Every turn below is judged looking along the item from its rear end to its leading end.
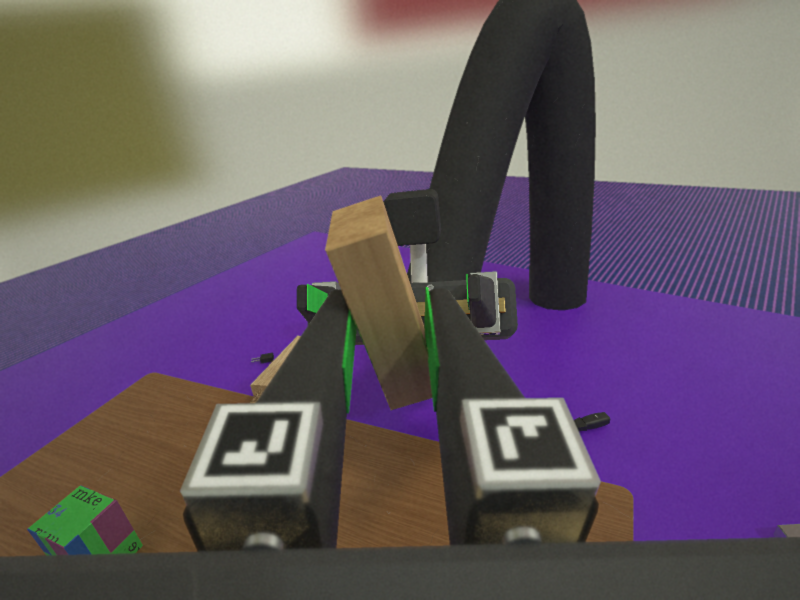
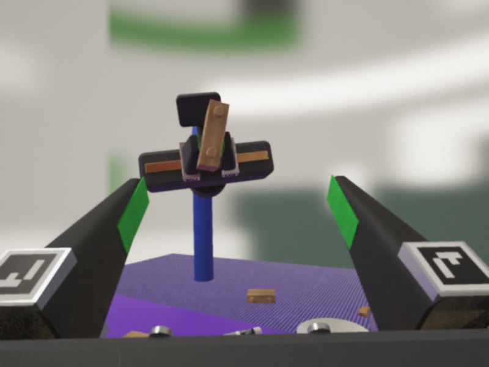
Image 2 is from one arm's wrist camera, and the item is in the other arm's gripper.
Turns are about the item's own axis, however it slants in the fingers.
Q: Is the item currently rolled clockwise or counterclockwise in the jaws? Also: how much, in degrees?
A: 17 deg counterclockwise
